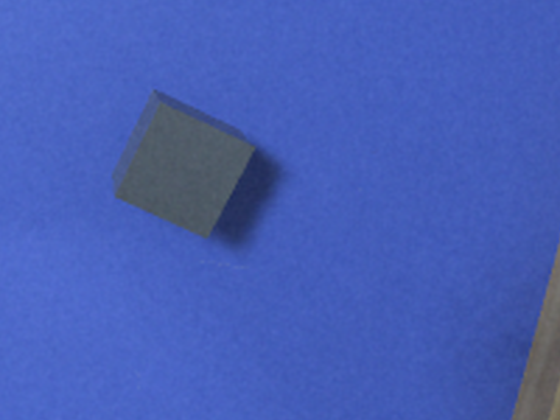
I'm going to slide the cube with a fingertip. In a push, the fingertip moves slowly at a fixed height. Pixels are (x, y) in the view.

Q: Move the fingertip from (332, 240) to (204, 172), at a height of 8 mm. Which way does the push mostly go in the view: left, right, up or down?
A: left

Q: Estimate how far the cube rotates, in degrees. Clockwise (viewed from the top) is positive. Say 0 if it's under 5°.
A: 0
